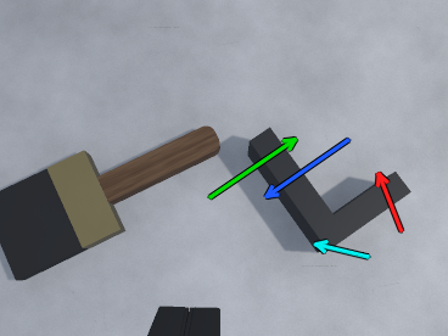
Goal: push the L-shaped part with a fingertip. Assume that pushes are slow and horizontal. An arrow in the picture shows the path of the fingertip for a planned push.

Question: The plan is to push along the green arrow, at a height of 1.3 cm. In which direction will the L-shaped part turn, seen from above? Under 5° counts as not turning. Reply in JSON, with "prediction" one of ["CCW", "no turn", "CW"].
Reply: {"prediction": "CW"}
